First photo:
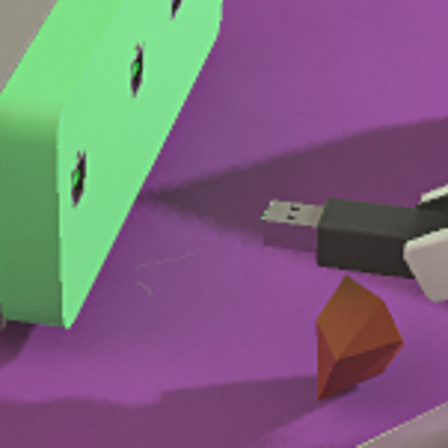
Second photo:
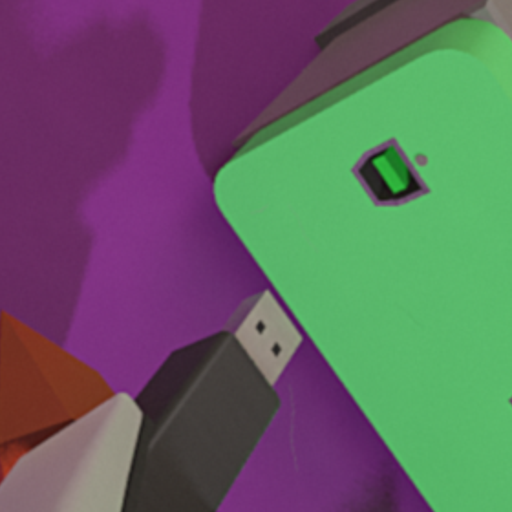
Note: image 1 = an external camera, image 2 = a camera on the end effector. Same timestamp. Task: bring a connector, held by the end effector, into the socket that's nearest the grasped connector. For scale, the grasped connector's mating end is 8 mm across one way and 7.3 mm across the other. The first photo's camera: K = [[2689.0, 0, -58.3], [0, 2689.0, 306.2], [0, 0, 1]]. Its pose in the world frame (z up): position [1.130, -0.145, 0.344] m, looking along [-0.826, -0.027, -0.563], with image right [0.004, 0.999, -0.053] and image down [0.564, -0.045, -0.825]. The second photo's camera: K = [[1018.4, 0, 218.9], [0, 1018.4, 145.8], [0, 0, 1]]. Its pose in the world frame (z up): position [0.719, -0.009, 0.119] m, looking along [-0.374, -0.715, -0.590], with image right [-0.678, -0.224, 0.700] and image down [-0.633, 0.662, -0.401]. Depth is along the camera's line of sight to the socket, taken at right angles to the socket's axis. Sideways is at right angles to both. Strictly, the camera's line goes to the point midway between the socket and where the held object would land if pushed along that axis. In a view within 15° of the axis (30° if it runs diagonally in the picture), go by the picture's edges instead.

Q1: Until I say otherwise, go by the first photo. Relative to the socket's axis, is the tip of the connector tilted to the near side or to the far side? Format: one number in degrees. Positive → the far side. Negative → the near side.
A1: 0
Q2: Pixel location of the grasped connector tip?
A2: (266, 224)
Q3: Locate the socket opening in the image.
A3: (78, 181)
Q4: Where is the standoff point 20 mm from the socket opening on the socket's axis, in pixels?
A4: (168, 193)
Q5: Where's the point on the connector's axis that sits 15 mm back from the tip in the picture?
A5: (336, 233)
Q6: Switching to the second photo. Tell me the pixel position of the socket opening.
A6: (387, 176)
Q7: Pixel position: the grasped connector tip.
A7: (265, 321)
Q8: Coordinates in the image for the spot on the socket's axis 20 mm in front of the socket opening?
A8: (346, 237)
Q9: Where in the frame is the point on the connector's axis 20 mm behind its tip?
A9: (197, 418)
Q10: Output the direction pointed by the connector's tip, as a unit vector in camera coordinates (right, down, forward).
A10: [0.43, -0.42, 0.80]
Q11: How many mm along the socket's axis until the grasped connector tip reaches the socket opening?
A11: 41.5 mm
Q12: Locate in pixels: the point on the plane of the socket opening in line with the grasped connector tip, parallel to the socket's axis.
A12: (364, 179)
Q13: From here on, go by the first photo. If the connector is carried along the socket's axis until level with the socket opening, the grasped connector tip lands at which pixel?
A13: (77, 199)
